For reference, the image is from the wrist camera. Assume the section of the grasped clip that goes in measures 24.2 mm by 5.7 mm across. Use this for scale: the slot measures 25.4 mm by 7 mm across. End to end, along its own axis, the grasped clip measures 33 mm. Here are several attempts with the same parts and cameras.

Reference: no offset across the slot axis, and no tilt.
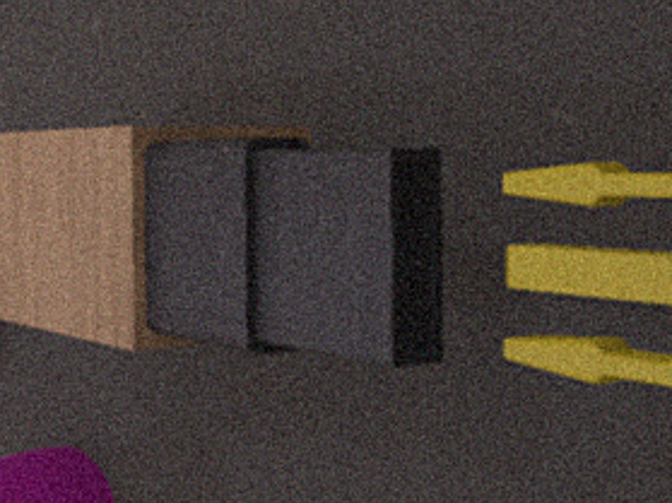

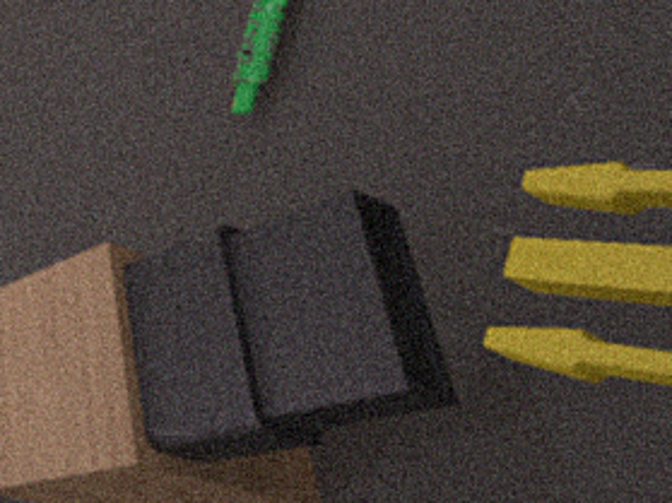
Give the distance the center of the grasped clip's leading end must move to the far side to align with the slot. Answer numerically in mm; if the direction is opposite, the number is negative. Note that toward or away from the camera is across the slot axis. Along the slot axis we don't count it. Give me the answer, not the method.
2.0
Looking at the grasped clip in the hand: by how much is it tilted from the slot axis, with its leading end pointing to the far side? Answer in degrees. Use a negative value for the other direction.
10
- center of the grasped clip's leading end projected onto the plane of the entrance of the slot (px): (396, 298)

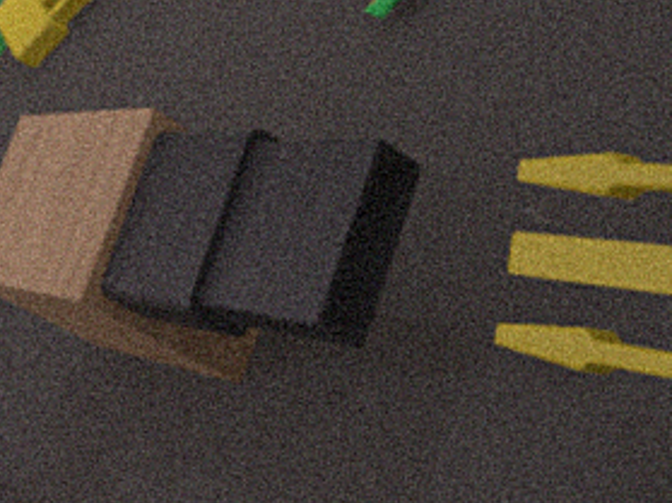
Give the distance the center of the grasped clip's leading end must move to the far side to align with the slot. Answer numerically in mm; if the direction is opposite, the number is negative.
3.2
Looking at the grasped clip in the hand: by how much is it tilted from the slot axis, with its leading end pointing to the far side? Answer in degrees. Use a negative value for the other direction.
1
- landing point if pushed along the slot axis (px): (355, 239)

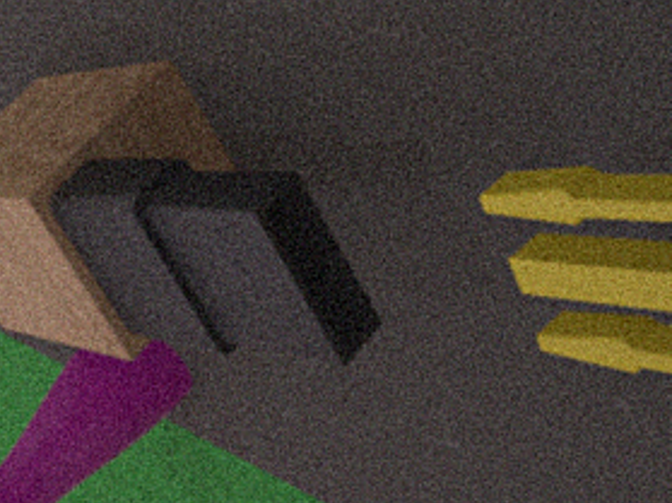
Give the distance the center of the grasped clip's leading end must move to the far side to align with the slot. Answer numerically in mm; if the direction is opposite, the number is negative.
-3.7
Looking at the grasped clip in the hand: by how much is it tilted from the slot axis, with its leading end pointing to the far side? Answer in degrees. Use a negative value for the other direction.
2
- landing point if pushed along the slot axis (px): (340, 247)
